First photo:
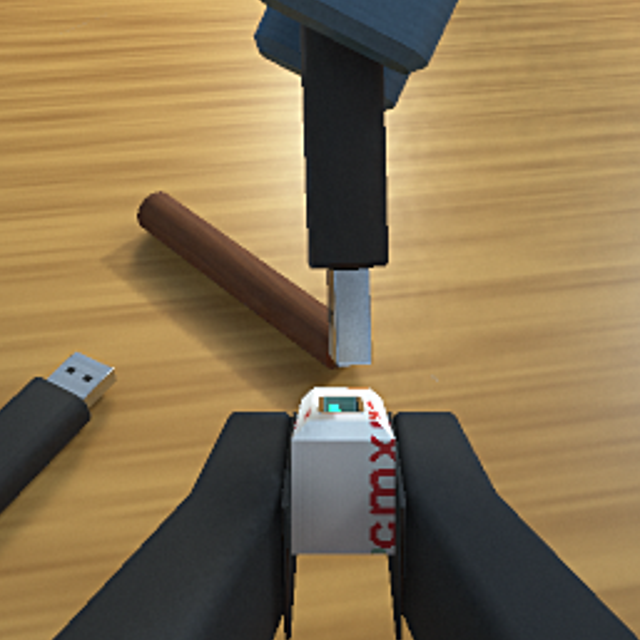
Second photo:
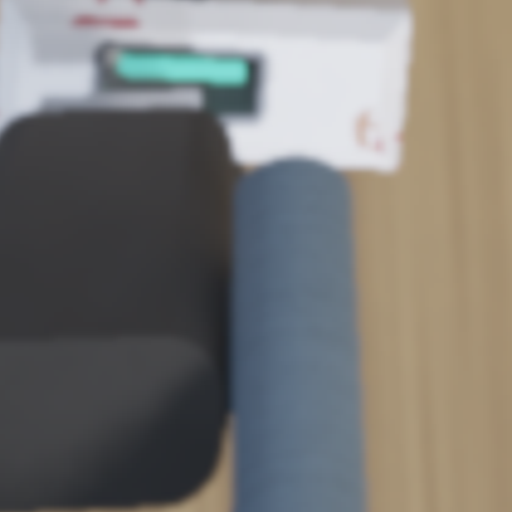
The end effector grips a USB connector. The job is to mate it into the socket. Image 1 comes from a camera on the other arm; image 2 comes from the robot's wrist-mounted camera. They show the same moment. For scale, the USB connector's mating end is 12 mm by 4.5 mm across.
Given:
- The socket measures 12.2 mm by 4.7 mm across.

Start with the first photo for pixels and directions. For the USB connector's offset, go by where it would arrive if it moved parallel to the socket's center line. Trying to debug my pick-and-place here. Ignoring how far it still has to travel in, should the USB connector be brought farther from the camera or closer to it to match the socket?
Farther

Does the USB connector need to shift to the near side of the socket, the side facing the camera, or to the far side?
far

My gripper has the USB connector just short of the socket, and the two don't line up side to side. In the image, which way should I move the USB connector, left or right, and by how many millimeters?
Left, 1.2 mm

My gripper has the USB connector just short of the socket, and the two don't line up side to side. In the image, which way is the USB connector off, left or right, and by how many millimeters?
Right, 1.2 mm

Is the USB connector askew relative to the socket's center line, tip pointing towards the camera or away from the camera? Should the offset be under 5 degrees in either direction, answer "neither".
neither

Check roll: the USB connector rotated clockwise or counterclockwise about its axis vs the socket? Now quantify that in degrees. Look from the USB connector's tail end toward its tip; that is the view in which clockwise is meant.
counterclockwise, 5 degrees
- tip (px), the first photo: [349, 360]
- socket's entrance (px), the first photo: [340, 404]
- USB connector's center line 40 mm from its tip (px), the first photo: [340, 45]
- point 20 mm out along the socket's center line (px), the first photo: [341, 257]
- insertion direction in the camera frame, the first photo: [0.00, 0.99, 0.10]
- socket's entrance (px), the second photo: [180, 83]
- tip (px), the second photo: [121, 122]
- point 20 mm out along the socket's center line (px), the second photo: [171, 172]
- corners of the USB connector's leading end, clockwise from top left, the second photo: [39, 94], [203, 89], [203, 149], [39, 154]
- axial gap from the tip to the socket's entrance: 6.5 mm
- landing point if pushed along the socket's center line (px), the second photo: [126, 94]
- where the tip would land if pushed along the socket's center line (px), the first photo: [349, 409]
